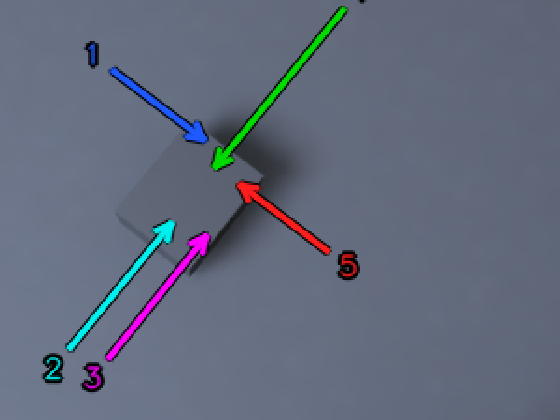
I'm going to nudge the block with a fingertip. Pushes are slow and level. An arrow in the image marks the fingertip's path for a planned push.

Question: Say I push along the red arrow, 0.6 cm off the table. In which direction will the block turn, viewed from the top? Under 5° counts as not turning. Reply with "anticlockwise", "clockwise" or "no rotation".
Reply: anticlockwise
